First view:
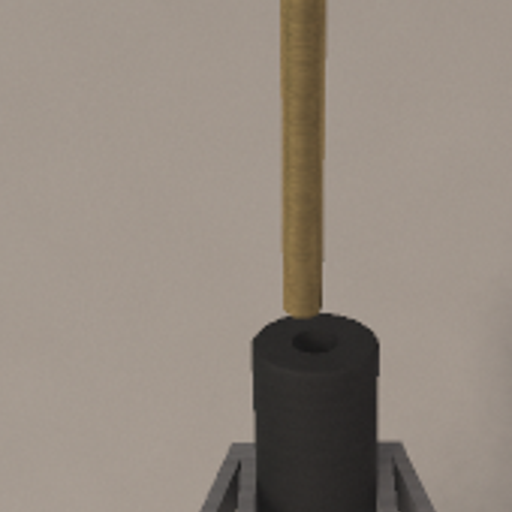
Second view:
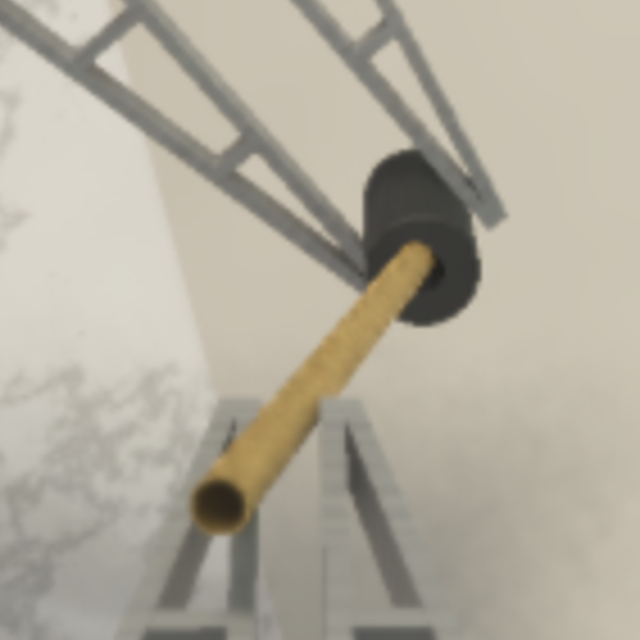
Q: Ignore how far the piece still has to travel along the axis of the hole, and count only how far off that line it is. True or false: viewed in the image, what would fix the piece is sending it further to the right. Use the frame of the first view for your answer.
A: True

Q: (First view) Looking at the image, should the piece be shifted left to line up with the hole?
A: No

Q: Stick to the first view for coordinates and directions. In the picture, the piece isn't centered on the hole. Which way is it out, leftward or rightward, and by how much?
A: Leftward, 1 mm

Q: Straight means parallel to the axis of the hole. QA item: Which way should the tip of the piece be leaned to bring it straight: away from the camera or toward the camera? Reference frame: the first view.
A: The tip should be leaned 12° toward the camera.

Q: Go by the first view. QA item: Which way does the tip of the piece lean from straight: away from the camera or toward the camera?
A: The tip leans 12° away from the camera.

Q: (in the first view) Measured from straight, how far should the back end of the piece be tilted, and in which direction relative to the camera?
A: 12°, away from the camera

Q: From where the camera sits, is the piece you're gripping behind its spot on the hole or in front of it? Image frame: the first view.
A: In front

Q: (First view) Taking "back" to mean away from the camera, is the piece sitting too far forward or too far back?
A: too far forward

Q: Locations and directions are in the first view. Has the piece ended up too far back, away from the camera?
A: No
